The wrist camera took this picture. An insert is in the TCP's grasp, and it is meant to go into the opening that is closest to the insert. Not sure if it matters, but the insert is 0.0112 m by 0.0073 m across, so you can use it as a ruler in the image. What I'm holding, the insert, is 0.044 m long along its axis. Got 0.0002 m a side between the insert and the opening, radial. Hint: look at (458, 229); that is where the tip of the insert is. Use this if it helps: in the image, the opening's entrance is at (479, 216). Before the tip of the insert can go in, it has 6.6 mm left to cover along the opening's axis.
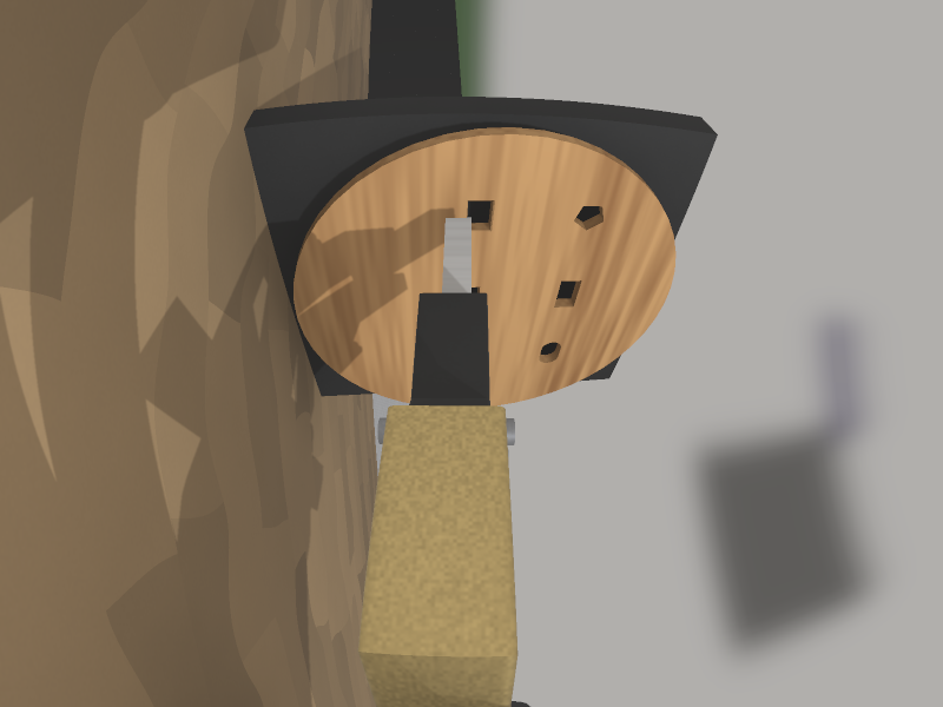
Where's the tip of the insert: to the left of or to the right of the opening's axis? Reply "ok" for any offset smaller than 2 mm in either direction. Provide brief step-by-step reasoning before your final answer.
Tip at (458, 229), opening at (479, 216)
Gap along the axis ≈ 6.6 mm
Pushed straight in, it lands at (456, 216)
Its miss has a component of 22.4 px to the left
Scale that way ≈ 3.31 px/mm
Offset = 22.4 / 3.31 = 6.8 mm
So: Left
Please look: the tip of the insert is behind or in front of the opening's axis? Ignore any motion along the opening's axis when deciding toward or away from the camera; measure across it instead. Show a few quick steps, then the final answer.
Tip at (458, 229), opening at (479, 216)
Gap along the axis ≈ 6.6 mm
Pushed straight in, it lands at (456, 216)
Its miss has a component of 4.7 px toward the viewer
Scale that way ≈ 2.57 px/mm
Offset = 4.7 / 2.57 = 1.8 mm
So: In front
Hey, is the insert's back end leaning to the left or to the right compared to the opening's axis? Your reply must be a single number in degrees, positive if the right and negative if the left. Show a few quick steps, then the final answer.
Tip at (458, 229)
20 mm back along its center line: (457, 282)
If it were straight, that would be at (466, 277)
The difference has a component of 9.3 px to the left
At about 3.78 px/mm, that's 9.3 / 3.78 = 2.5 mm
Its back end leans asin(2.5 / 20) = 7° that way, so its tip points to the right
So: -7
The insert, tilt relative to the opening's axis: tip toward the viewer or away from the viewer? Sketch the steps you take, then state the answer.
If it were straight, the insert would be seen about 39° from end-on
It's seen about 45° from end-on
Its back end leans 45 - 39 = 6° away from the viewer, so its tip points toward the viewer
So: Toward
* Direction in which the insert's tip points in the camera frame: [0.00, -0.86, 0.51]
